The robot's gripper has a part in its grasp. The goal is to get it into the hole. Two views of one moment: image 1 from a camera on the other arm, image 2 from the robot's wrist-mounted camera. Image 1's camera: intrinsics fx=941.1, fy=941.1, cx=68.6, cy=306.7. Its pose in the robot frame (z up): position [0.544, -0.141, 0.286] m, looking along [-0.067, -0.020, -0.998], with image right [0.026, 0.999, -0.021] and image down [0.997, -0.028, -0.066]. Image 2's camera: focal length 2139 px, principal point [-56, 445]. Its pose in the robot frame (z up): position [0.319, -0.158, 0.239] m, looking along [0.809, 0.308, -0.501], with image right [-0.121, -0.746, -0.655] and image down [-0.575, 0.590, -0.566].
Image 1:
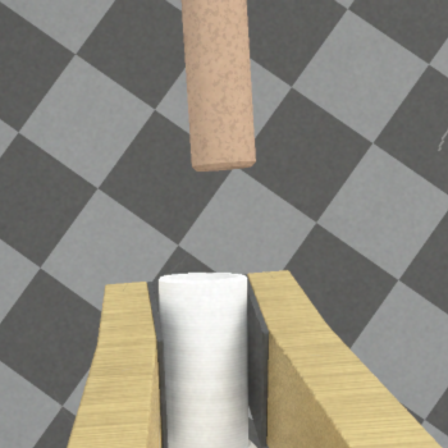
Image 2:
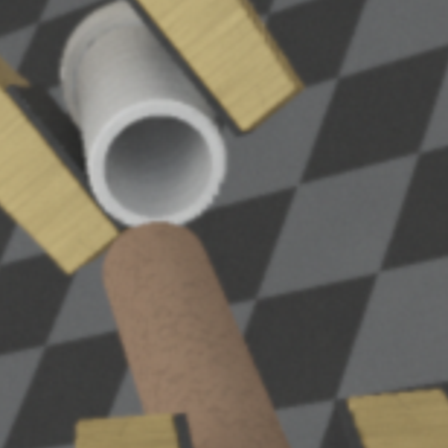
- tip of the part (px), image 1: [223, 168]
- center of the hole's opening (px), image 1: [202, 276]
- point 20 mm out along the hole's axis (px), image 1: [201, 161]
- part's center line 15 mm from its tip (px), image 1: [218, 81]
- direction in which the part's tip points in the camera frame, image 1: [0.07, 0.99, 0.08]
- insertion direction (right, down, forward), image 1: [0.03, 0.99, 0.12]
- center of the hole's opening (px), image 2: [157, 166]
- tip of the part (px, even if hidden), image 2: [154, 267]
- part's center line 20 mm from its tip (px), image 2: [183, 346]
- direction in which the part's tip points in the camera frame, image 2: [-0.06, -0.46, 0.89]
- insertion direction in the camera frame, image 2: [0.00, -0.46, 0.89]
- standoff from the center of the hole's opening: 18.6 mm
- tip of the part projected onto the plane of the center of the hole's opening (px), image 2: [140, 203]
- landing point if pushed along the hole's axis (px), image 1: [225, 274]
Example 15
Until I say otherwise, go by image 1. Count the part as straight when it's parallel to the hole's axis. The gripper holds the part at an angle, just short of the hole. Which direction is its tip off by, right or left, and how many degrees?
Right, 3 degrees
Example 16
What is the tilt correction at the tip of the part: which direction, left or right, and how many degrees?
Left, 3°
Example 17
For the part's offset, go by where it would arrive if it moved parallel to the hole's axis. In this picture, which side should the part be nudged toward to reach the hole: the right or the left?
It should be nudged toward the left.
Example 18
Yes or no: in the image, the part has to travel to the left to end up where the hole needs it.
Yes
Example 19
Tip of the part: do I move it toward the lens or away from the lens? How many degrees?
Away from the lens, 2°
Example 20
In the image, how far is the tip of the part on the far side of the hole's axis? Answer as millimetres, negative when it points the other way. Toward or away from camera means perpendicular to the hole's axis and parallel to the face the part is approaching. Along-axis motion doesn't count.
2.6
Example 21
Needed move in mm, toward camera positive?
2.6 mm
